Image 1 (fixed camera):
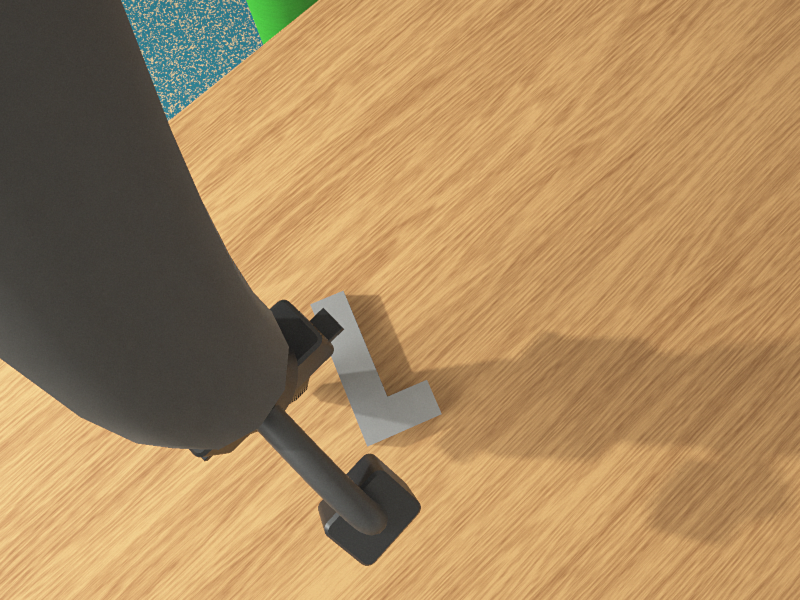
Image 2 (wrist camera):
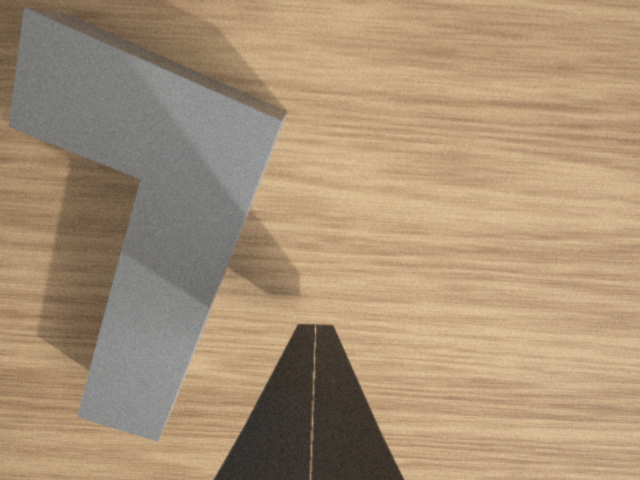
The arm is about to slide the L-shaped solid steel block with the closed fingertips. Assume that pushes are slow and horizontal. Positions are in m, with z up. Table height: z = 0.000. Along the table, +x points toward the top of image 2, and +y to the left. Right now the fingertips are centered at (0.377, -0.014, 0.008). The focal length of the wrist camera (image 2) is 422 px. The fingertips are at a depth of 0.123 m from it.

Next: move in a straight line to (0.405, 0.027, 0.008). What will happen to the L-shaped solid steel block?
It slides along with almost no turn.
